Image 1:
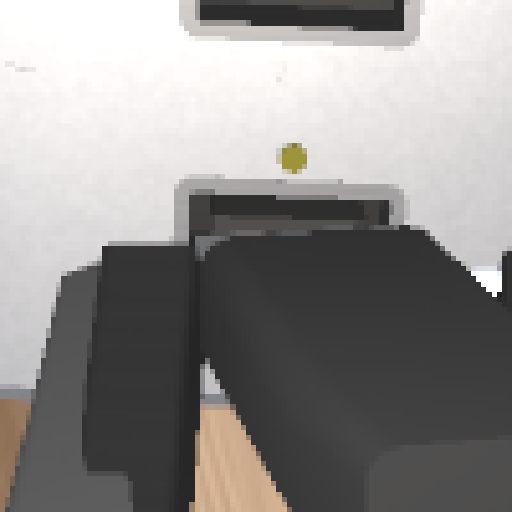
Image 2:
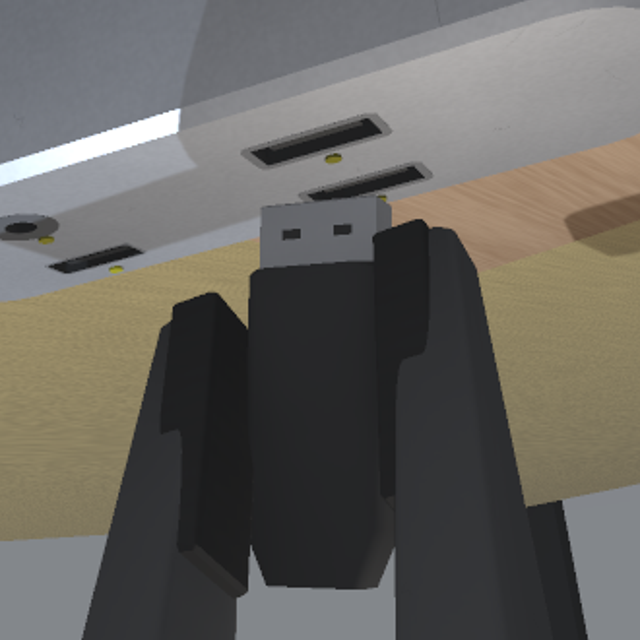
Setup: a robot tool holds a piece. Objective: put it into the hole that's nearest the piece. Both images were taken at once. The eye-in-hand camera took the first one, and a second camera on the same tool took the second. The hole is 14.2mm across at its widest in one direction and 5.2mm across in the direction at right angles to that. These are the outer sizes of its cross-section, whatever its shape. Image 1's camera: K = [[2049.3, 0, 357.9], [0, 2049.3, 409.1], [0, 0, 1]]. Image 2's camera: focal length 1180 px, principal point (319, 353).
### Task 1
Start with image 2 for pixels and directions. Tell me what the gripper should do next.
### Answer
Swing the piece's back end 9 deg to the right and 5 deg nearer to the camera, pivoting on its tip. Turn it 3 deg clockwise, as seen from its back end. Then slide it straight in.

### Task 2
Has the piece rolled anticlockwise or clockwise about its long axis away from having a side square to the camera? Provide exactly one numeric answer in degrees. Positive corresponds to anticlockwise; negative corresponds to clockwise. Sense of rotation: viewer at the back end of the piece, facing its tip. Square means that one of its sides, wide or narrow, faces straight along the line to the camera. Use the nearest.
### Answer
23

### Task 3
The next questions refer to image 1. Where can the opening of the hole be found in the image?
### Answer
(289, 231)

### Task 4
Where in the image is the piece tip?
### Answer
(294, 263)

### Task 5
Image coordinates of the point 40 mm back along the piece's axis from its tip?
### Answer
(468, 489)

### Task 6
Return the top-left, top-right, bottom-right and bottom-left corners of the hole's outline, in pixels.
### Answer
(190, 192), (391, 200), (386, 270), (187, 262)

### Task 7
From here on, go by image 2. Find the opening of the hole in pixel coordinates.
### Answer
(316, 142)

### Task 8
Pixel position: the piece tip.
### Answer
(325, 205)

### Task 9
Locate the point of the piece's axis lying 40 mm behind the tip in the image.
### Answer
(321, 572)

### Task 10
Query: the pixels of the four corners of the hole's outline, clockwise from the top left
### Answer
(249, 151), (368, 117), (383, 132), (268, 165)

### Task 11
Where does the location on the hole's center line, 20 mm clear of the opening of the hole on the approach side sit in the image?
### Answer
(342, 313)

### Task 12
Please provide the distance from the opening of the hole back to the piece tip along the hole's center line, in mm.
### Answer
8 mm

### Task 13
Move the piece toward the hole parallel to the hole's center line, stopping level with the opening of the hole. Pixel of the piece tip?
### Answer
(316, 142)

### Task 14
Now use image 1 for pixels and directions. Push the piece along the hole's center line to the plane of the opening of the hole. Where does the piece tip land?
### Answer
(289, 231)
